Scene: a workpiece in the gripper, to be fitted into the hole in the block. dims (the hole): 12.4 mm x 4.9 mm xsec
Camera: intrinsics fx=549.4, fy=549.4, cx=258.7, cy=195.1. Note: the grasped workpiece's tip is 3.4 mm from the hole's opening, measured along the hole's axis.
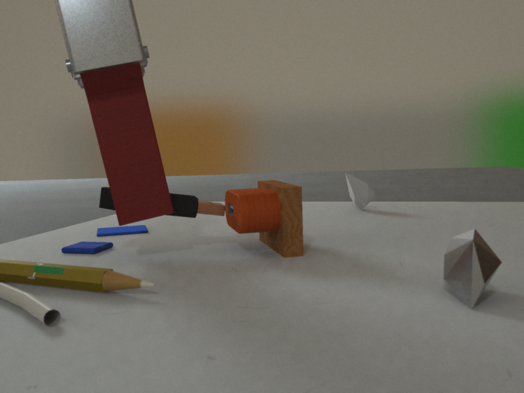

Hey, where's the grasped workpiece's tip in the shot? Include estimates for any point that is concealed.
(222, 209)
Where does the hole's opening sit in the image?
(230, 209)
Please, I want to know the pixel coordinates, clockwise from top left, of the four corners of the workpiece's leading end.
(220, 203), (225, 205), (224, 216), (219, 212)
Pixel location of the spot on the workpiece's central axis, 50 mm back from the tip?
(105, 197)
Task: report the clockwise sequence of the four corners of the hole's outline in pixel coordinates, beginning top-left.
(227, 202), (233, 205), (233, 216), (228, 213)
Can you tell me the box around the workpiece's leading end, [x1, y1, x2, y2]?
[219, 203, 225, 216]
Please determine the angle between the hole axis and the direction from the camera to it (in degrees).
80°
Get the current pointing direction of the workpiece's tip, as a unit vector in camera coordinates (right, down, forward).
[0.96, 0.10, 0.25]
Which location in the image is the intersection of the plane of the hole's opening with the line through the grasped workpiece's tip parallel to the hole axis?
(230, 209)
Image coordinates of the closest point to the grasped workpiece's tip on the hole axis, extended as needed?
(223, 209)
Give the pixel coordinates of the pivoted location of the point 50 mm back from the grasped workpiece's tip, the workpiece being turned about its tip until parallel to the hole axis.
(104, 216)
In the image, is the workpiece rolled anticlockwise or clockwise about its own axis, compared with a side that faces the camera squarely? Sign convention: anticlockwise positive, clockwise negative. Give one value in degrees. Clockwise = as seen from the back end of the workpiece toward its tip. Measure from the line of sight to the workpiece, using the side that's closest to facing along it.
-6
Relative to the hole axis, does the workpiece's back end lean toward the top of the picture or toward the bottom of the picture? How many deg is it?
Up, 9°
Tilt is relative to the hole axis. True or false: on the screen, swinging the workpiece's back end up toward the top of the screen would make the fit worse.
True
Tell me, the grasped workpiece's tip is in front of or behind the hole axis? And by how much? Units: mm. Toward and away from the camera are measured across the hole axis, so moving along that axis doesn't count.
Can't tell exactly from this view: probably between 4 mm in front and 7 mm behind. A closer look or another angle would help.
